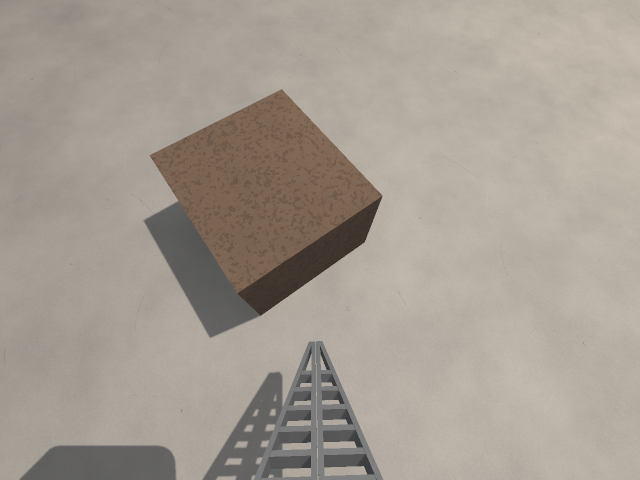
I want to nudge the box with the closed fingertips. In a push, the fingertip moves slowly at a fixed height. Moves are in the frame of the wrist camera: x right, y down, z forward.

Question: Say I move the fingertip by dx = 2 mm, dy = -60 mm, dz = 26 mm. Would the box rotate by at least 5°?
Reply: Yes.

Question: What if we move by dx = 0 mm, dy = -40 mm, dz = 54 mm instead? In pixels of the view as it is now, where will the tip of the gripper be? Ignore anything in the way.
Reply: (317, 242)

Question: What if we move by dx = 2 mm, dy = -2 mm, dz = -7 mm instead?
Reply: (320, 345)

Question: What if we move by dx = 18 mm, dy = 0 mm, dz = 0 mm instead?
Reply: (361, 344)

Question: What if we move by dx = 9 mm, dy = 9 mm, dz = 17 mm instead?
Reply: (336, 352)

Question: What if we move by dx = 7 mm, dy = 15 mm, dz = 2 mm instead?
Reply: (332, 381)

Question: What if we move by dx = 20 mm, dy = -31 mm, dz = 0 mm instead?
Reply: (365, 267)

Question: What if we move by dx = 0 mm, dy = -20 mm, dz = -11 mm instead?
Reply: (315, 299)

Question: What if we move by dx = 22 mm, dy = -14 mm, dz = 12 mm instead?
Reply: (366, 302)
